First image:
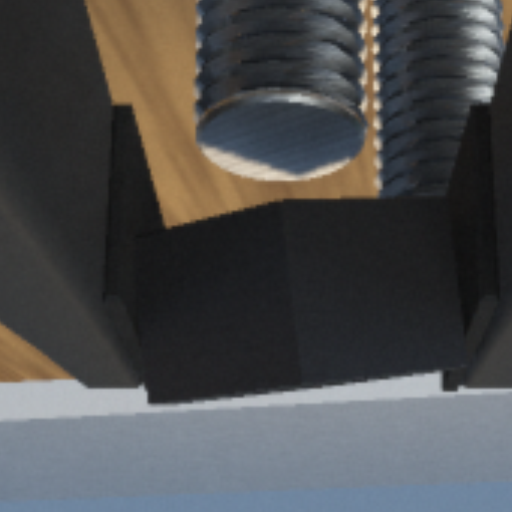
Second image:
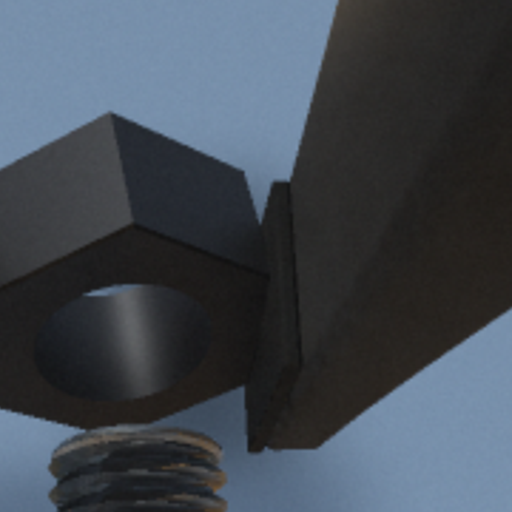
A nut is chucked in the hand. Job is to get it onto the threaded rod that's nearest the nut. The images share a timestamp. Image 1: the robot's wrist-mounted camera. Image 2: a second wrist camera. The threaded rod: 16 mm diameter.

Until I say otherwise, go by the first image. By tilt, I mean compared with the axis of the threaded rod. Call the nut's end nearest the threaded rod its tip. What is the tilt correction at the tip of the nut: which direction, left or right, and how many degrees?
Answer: Right, 7°
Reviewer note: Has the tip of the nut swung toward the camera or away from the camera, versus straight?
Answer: The tip has swung 15° toward the camera.
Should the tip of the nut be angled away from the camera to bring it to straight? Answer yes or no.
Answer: yes
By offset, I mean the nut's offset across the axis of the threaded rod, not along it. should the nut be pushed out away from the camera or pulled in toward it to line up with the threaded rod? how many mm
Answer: pushed out away from the camera, 2 mm
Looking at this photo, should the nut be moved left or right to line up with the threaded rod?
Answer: It should be moved left.
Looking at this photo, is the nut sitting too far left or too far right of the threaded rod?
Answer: It's sitting too far right.
